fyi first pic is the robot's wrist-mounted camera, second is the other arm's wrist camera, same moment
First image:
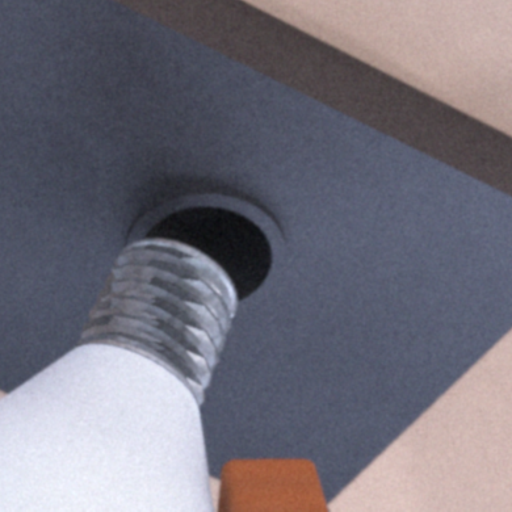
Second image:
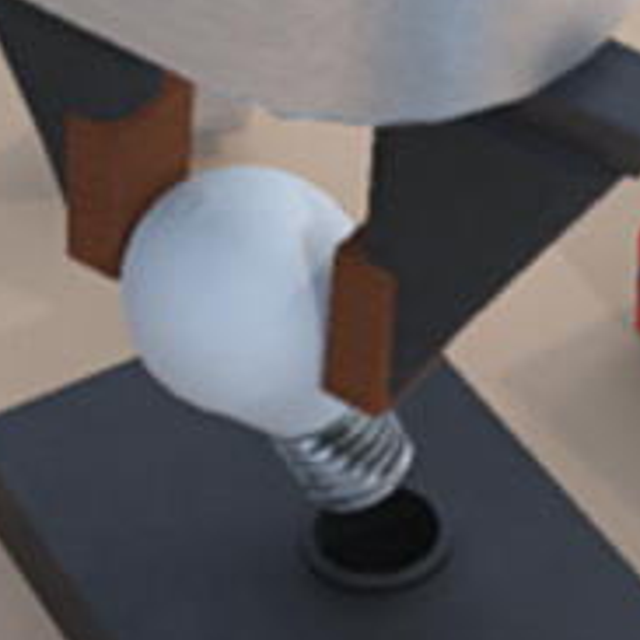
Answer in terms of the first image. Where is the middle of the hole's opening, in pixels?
(205, 258)
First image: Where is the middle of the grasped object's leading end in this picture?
(177, 279)
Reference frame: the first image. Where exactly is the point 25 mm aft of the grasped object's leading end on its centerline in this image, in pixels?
(86, 497)
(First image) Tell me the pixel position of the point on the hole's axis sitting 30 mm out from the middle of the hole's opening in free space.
(219, 494)
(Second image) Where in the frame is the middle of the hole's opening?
(376, 528)
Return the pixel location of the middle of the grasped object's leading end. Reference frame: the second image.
(361, 470)
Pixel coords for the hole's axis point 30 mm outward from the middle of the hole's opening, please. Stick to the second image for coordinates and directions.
(367, 344)
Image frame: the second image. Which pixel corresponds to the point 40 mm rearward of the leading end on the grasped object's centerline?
(209, 233)
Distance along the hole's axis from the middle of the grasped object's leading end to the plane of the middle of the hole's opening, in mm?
6.1 mm
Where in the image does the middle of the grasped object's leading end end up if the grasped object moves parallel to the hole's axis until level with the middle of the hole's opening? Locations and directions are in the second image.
(363, 506)
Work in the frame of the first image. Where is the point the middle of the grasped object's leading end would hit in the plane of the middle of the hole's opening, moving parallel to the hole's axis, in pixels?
(176, 241)
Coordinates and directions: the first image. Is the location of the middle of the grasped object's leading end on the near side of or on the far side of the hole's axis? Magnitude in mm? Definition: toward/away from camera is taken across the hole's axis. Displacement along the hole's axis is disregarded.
near side, 2.6 mm
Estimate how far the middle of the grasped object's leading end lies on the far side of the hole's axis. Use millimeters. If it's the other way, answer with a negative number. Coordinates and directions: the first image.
-2.6
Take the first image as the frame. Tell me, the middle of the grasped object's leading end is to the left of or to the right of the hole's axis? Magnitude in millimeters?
left, 3.2 mm
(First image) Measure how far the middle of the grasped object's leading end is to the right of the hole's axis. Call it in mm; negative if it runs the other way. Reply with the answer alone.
-3.2
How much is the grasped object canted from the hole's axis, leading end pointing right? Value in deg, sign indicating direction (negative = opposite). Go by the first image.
20
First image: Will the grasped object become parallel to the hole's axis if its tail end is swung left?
no
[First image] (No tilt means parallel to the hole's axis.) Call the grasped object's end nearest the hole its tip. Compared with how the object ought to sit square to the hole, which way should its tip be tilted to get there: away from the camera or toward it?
Away from the camera
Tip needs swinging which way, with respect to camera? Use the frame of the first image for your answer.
Away from the camera.
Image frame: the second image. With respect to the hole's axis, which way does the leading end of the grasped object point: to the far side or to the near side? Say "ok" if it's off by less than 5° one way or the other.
ok
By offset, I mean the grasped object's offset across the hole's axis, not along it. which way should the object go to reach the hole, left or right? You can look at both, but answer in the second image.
right
